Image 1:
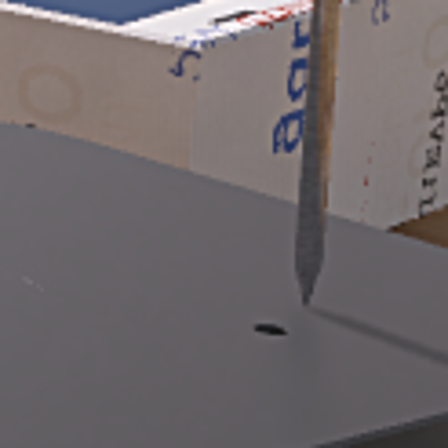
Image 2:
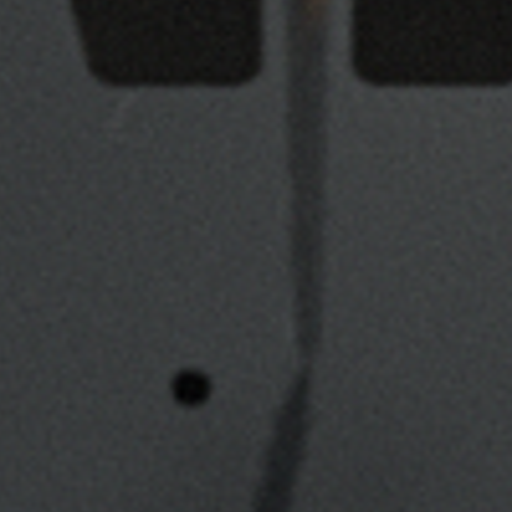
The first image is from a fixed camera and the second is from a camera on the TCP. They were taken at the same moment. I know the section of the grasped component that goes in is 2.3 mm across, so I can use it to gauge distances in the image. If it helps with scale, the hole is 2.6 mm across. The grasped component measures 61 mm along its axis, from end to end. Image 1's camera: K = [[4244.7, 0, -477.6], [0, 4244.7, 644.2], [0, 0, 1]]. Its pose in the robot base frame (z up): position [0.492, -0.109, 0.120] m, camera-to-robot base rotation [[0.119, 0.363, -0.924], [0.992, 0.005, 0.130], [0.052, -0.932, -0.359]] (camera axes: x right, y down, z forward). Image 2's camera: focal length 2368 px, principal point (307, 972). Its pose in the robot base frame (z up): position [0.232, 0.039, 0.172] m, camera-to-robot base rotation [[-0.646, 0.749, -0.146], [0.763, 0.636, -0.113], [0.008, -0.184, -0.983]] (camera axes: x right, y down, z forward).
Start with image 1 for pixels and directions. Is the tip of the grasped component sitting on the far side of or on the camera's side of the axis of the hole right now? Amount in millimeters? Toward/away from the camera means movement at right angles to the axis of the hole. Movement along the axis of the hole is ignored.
7.5 mm to the far side

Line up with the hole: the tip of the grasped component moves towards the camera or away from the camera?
towards

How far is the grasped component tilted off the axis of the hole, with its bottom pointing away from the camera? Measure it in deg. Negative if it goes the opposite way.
-1

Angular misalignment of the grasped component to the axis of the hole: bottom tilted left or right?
right

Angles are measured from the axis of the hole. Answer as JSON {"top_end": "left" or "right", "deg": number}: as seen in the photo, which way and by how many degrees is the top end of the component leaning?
{"top_end": "left", "deg": 3}

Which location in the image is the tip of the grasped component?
(305, 304)

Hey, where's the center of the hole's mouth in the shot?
(271, 329)

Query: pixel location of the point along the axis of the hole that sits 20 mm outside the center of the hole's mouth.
(302, 76)

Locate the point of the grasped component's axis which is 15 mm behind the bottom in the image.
(318, 118)

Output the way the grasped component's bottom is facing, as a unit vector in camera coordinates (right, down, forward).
[-0.01, 0.94, 0.33]

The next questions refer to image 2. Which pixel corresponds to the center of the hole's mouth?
(190, 388)

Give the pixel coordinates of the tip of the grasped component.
(307, 360)

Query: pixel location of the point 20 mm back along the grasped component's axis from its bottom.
(307, 189)

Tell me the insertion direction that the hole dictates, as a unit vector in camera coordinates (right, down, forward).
[-0.01, 0.18, 0.98]

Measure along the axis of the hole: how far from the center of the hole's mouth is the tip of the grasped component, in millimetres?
0.2 mm

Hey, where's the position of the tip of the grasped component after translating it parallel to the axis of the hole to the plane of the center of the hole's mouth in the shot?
(307, 361)

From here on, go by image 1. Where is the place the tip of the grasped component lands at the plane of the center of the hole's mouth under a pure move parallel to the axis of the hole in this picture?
(305, 306)
